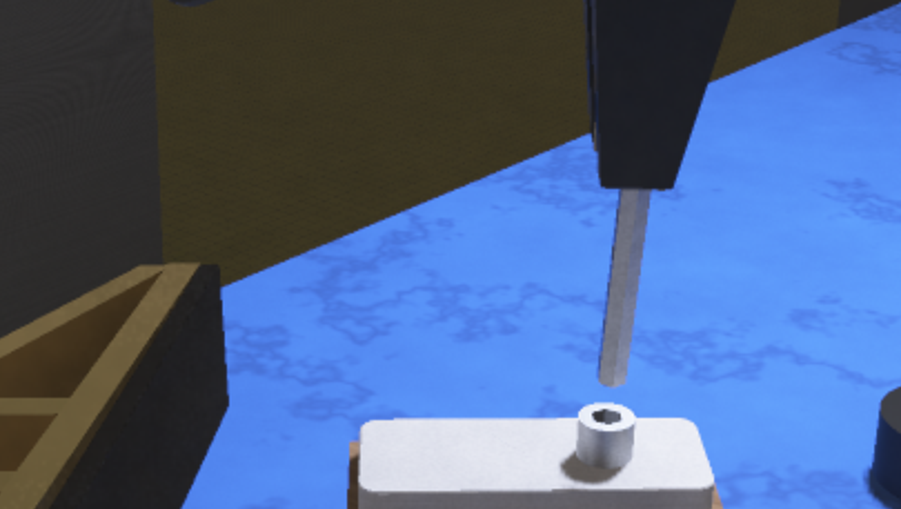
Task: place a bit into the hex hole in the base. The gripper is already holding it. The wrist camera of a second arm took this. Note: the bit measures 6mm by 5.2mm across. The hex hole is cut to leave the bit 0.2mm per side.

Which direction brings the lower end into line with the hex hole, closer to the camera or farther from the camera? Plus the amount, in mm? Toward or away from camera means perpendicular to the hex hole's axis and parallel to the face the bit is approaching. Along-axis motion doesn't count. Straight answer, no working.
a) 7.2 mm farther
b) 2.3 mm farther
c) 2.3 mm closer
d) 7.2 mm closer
b
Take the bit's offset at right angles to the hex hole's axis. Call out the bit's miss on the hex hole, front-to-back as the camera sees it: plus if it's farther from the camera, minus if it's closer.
-2.3 mm
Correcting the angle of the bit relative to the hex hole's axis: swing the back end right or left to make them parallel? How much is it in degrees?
left, 3 degrees
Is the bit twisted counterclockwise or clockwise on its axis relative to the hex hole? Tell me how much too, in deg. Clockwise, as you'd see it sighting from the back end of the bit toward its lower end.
Unclear from this view: somewhere between 29 degrees clockwise and 4 degrees counterclockwise. A closer look or another angle would help.
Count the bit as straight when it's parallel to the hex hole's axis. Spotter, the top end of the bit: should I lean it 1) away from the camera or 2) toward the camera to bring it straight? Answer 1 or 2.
1
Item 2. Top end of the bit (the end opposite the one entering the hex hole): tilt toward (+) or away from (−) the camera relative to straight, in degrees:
11°
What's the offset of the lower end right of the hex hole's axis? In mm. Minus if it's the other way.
0.4
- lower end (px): (611, 379)
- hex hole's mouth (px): (606, 416)
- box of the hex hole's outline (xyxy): [591, 409, 622, 424]
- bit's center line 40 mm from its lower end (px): (633, 201)
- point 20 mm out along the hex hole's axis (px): (612, 322)
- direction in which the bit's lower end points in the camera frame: [-0.10, 0.85, 0.52]
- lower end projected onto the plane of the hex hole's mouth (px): (608, 422)
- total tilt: 11 degrees
